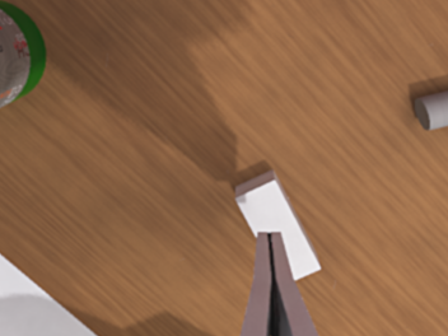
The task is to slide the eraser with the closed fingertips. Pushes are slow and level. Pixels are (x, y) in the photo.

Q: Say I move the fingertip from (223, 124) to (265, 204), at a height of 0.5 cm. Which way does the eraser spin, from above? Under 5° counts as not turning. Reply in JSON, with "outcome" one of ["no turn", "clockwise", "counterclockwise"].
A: {"outcome": "no turn"}
